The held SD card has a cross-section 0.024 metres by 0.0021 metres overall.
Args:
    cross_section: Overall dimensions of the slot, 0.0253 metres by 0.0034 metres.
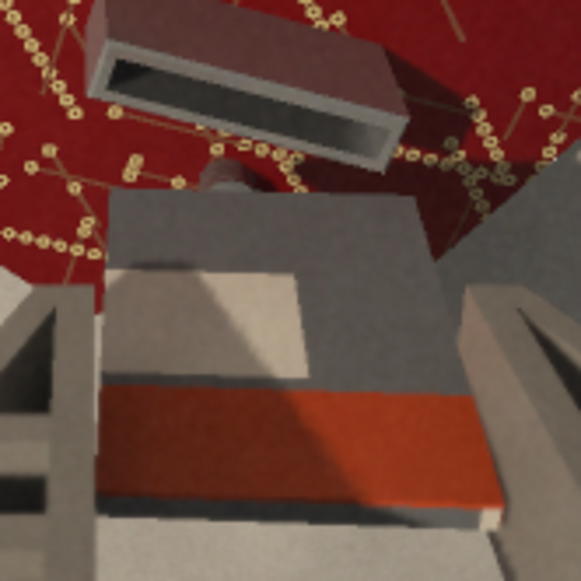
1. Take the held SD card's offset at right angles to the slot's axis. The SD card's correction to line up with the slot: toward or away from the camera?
Toward
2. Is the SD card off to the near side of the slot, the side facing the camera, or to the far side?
far
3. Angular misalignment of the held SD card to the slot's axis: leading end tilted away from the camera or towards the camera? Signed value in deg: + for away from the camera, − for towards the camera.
1.3
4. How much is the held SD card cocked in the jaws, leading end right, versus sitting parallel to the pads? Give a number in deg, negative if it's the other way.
2.6
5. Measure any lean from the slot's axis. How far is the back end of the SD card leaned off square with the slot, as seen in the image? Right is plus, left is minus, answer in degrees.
-2.3°
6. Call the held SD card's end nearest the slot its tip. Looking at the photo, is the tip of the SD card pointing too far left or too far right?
It's pointing too far right.
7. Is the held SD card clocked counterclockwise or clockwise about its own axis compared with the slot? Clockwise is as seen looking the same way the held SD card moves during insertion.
Counterclockwise
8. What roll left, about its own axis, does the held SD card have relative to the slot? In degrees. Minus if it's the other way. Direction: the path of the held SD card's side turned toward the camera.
16.6
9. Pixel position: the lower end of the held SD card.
(260, 201)
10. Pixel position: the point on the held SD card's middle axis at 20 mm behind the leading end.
(280, 373)
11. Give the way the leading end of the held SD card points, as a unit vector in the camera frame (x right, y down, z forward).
[0.04, -0.45, 0.89]
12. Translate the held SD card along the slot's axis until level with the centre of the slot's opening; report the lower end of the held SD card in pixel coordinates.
(245, 121)
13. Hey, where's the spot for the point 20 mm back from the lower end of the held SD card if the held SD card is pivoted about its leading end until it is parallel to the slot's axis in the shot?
(293, 376)
